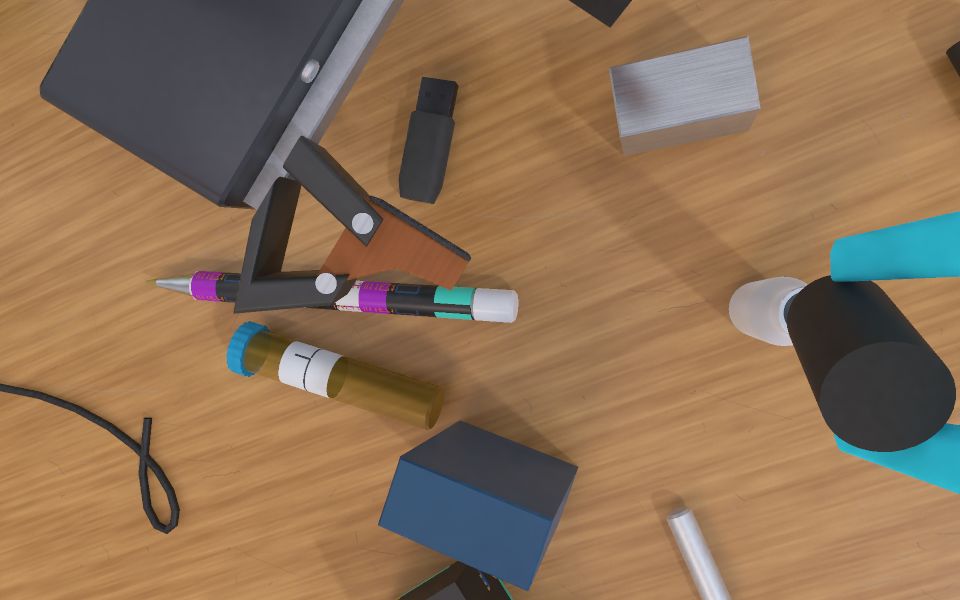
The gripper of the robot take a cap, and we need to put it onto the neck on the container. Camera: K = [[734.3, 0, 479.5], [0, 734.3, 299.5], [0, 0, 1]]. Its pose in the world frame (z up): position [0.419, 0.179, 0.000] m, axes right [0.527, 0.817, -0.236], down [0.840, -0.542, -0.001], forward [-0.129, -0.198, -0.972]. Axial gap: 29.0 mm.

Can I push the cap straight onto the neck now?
No. Swing the cap's rear end 20.0° up in the image, pivoting on its leading end. Then guide it straight on.

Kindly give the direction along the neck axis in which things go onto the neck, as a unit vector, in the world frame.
[0.00, 0.00, -1.00]

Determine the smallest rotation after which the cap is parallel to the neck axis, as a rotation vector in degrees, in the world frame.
[-11, -17, 0]

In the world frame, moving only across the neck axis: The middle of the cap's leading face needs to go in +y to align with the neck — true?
yes

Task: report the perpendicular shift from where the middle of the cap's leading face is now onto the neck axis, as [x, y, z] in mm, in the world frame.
[-0.2, 0.6, 0.0]

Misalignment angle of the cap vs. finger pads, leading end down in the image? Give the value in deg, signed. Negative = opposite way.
-20.0

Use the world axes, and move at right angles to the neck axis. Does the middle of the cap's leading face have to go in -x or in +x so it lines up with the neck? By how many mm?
0.2 mm -x

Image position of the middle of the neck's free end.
[807, 313]

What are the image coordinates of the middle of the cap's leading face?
[838, 319]

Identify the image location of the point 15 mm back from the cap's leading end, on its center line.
[860, 355]

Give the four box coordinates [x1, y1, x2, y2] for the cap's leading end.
[786, 273, 892, 363]

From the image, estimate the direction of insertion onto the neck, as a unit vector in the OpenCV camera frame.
[0.24, 0.00, 0.97]

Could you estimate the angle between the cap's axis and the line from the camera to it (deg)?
24.4

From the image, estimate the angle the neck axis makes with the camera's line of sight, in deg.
10.4

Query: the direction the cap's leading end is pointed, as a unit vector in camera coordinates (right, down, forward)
[0.23, -0.34, 0.91]

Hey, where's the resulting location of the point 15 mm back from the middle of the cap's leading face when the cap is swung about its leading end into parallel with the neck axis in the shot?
[862, 321]

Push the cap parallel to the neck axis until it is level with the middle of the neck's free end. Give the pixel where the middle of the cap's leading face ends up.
[805, 315]
